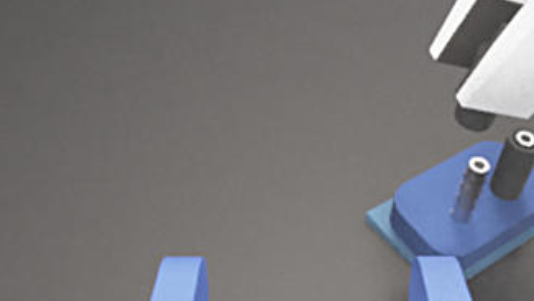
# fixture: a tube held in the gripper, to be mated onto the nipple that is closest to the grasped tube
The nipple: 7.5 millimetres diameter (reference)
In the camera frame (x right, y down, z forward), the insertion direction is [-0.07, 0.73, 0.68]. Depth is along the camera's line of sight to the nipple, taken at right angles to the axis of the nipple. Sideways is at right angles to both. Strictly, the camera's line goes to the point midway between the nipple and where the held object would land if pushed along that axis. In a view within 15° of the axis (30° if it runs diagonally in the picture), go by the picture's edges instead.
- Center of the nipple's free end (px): (479, 164)
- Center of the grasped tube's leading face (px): (473, 117)
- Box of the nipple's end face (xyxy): [470, 157, 488, 171]
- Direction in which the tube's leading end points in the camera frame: [-0.09, 0.67, 0.73]
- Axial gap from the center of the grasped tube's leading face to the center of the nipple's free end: 21.2 mm
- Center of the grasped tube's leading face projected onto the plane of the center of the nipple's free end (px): (457, 164)

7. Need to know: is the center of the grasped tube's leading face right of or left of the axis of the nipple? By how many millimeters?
Left, 6.3 mm

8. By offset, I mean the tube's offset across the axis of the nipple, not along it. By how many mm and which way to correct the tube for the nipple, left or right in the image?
6.3 mm right

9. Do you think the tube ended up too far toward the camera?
Yes

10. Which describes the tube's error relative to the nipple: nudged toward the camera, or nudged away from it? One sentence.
It's nudged toward the camera.
